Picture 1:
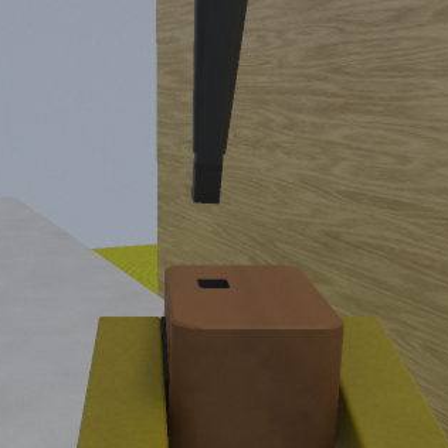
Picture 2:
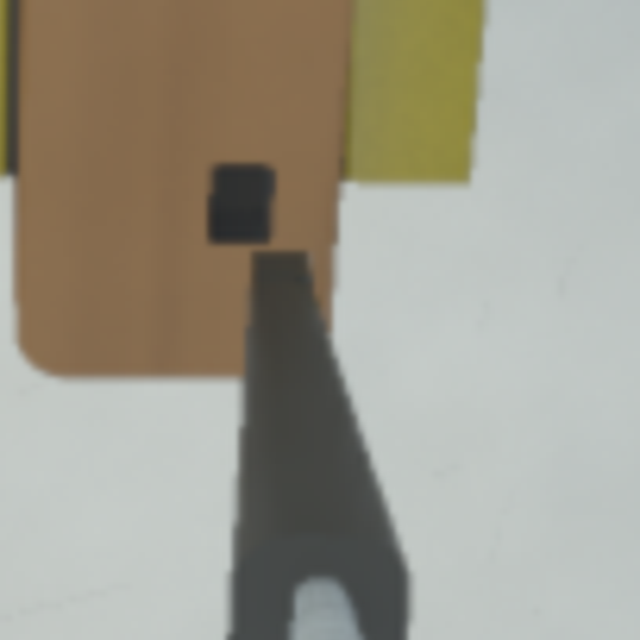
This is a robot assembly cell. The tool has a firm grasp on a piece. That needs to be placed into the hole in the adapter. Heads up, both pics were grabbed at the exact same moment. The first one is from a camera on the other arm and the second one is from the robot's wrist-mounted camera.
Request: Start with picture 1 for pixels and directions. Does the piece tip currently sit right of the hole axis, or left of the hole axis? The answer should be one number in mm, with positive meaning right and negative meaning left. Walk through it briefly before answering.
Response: Leading end at (204, 200), hole at (213, 283)
Gap along the axis ≈ 11.7 mm
Pushed straight in, it lands at (202, 281)
Its miss has a component of 10.6 px left
Scale that way ≈ 6.92 px/mm
Offset = 10.6 / 6.92 = 1.5 mm
=> -1.5
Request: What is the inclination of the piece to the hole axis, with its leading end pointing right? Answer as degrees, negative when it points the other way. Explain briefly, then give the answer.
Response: Leading end at (204, 200)
20 mm back along its center line: (216, 52)
If it were straight, that would be at (209, 52)
The difference has a component of 7.5 px right
At about 7.45 px/mm, that's 7.5 / 7.45 = 1.0 mm
Its back end leans asin(1.0 / 20) = 3° that way, so its leading end points left
=> -3
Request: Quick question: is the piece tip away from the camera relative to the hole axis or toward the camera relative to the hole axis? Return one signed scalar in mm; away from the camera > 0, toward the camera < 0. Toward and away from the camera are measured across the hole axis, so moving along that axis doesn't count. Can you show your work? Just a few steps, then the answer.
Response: Picture 1: leading end at (204, 200), hole at (213, 283)
Picture 2: leading end at (278, 286), hole at (241, 205)
Let g be the gap along the axis, d the offset away from picture 1's camera, and s the offset to the right in picture 1
s ≈ -1.5 mm
In picture 1 it looks 11.6 mm out along the axis: 0.97 g + 0.23 d = 11.6
In picture 2 it looks 5.6 mm out along the axis: 0.36 g + 0.88 d - 0.32 s = 5.6
Solving: g = 11.7 mm, d = 1.0 mm
=> 1.0
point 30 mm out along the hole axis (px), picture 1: (220, 65)
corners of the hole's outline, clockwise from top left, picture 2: (210, 163), (276, 164), (271, 246), (205, 245)
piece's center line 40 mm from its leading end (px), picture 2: (313, 584)
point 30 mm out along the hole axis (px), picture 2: (284, 388)
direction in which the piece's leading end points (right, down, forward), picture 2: [-0.17, -0.37, 0.92]
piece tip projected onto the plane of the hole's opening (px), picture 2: (261, 220)
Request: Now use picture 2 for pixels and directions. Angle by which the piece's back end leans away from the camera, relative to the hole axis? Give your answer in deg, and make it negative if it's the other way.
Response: -1
